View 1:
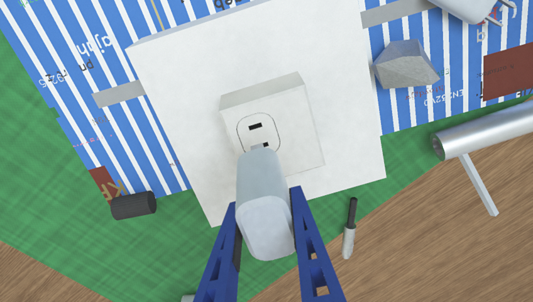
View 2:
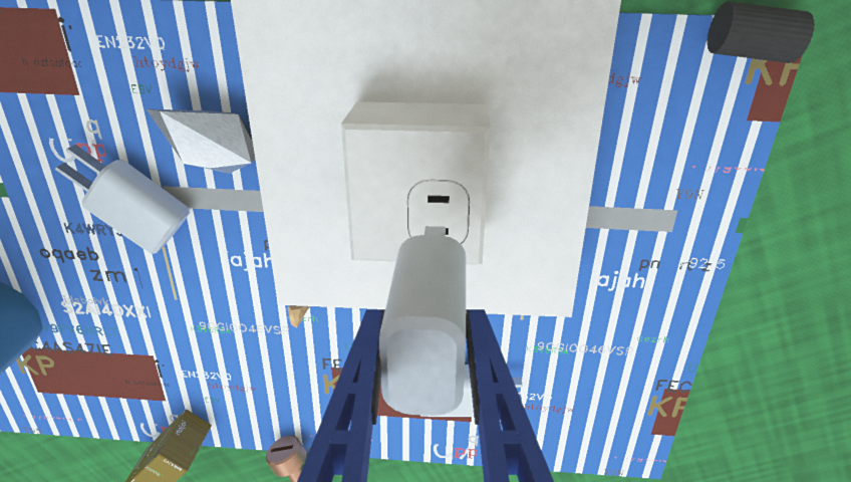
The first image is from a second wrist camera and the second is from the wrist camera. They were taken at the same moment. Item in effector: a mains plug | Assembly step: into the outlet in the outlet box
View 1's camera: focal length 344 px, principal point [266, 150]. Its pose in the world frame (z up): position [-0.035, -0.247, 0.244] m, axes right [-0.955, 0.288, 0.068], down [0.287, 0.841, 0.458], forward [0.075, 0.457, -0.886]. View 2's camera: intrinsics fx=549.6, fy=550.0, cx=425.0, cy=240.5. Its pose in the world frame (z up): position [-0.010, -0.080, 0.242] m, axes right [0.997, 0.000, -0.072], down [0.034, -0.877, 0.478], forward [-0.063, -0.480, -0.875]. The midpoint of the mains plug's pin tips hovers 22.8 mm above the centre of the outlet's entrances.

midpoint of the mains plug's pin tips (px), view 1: [260, 155]
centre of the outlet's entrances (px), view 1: [258, 136]
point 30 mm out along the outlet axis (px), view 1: [261, 161]
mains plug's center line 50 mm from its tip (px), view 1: [267, 217]
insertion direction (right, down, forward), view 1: [-0.07, -0.46, 0.89]
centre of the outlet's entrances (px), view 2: [438, 215]
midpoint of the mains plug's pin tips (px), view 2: [435, 245]
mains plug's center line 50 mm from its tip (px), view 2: [424, 347]
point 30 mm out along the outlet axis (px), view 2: [433, 258]
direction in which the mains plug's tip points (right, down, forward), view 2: [0.07, -0.48, 0.87]
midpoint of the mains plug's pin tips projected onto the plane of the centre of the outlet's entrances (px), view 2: [438, 214]
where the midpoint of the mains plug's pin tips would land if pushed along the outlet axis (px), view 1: [258, 137]
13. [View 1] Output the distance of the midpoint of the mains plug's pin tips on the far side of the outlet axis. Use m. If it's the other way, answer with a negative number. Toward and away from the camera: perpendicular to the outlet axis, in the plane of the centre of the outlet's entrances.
+0.0005
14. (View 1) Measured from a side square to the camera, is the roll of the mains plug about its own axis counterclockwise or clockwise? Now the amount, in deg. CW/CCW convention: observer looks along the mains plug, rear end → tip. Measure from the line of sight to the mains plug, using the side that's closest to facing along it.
counterclockwise, 12°
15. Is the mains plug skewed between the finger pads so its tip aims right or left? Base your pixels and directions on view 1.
left
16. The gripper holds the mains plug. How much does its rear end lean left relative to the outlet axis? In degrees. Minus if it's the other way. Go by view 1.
0
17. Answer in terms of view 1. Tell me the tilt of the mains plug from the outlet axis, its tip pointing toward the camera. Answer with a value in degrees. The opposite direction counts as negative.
0
